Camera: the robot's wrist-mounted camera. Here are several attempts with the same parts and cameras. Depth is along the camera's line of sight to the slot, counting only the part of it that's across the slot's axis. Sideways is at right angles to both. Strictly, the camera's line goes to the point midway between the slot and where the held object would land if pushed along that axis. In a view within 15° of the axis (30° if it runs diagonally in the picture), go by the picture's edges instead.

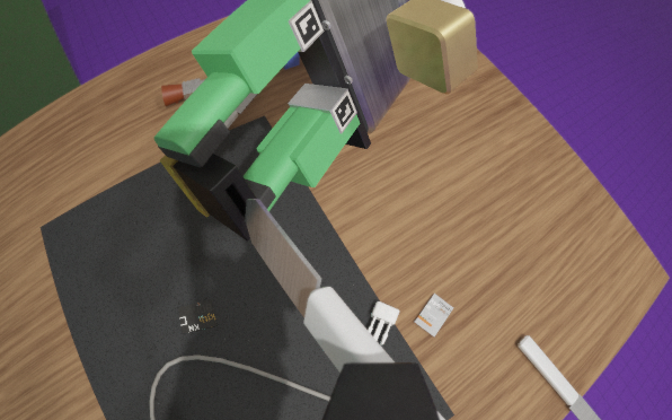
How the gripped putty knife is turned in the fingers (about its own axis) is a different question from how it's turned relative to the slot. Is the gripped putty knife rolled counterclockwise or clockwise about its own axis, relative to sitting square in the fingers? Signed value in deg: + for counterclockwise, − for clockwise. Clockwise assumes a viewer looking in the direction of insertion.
-18

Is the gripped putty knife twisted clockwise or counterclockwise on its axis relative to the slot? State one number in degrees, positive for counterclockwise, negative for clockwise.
-31
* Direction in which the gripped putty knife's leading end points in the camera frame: [-0.60, -0.59, 0.54]

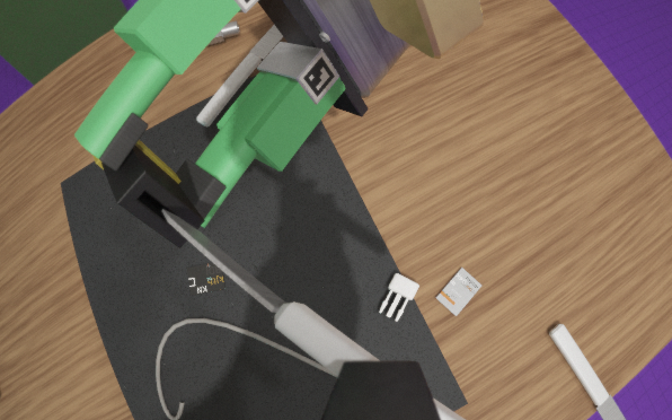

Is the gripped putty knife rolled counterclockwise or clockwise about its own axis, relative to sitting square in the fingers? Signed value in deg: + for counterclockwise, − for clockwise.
28

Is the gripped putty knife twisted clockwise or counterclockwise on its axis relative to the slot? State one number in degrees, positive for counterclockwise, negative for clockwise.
4

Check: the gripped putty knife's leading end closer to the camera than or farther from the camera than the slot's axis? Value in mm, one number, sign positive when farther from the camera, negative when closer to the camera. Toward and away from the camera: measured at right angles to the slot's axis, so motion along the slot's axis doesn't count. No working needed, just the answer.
0.3
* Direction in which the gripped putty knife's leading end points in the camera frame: [-0.81, -0.55, 0.21]
